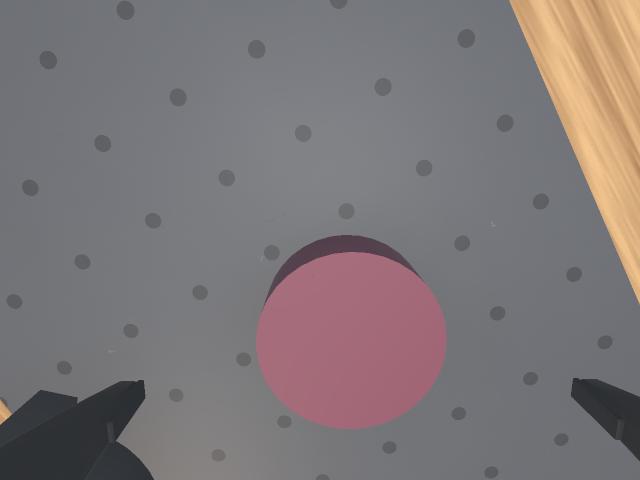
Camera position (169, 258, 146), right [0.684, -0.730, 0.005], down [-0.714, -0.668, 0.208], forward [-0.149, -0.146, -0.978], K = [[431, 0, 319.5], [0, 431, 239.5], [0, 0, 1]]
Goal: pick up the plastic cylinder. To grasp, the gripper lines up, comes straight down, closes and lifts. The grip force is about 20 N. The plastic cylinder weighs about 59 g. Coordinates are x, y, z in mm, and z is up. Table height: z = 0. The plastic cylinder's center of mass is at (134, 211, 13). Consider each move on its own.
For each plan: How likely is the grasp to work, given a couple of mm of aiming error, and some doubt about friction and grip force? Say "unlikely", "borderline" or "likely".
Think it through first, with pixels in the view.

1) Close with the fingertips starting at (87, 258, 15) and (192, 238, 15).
Open fingertips: (144, 335) and (420, 137)
Their height above the table: 15 mm
Way in: clear.
Between the pads: nothing. They close 6 mm to the side of it.
Answer: unlikely

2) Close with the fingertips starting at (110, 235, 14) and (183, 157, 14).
Open fingertips: (245, 332) and (571, 330)
Their height above the table: 14 mm
Way in: clear.
The fingers overlap it by 11 mm from their tips.
Width at the pads: 56 mm
Once gripped, the pads press on it head-on.
Weight: about 59 g
Center of mass: (348, 327), 1 mm horizontally from the middle of where it's gripped
The pads can hold that.
Answer: likely

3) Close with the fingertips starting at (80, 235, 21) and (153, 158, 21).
Open fingertips: (179, 403) and (510, 401)
Their height above the table: 21 mm
Way in: clear.
The fingers overlap it by 4 mm from their tips.
They meet a corner or a slope.
That's too steep for friction to hold.
Answer: unlikely

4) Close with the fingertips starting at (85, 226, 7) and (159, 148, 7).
Open fingertips: (221, 386) and (521, 384)
Their height above the table: 7 mm
Way in: clear.
The fingers overlap it by 18 mm from their tips.
They only catch its edge, so the first finger pushes it aside.
Answer: unlikely

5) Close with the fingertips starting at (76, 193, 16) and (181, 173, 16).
Open fingertips: (269, 478) and (536, 308)
Their height above the table: 16 mm
Way in: clear.
The fingers overlap it by 9 mm from their tips.
They only catch its edge, so the first finger pushes it aside.
Answer: unlikely
